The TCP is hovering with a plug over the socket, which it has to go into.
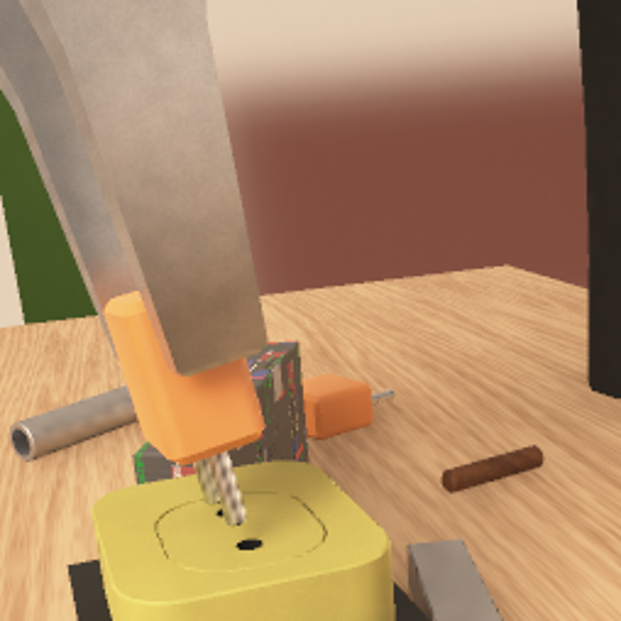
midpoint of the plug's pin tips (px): (226, 511)
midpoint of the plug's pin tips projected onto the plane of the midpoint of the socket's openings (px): (228, 529)
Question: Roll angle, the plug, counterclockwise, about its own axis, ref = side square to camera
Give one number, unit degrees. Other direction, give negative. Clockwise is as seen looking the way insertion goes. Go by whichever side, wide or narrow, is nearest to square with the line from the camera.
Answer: 10
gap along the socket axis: 3.9 mm
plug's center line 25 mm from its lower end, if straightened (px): (211, 394)
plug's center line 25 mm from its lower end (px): (190, 396)
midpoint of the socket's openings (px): (238, 527)
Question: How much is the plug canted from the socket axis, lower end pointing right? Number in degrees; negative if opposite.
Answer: 10
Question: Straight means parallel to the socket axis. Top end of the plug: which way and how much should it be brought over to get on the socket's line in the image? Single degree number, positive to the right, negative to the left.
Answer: 10°
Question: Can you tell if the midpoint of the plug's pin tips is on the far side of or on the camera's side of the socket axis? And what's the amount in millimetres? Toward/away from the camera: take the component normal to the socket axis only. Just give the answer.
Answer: camera's side, 0.2 mm
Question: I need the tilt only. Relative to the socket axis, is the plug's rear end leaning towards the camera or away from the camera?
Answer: away
